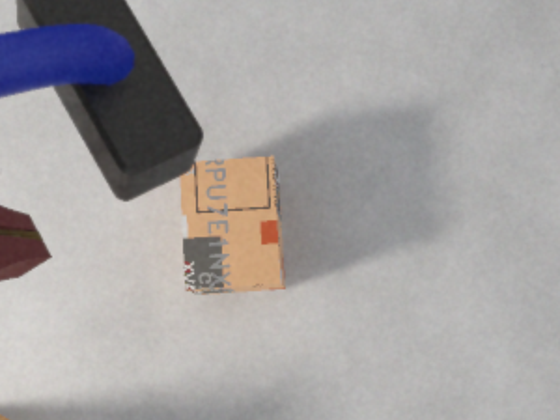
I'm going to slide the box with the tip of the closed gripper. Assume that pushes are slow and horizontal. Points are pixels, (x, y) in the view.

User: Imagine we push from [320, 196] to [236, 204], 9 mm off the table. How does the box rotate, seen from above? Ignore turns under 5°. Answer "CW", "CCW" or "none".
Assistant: CCW
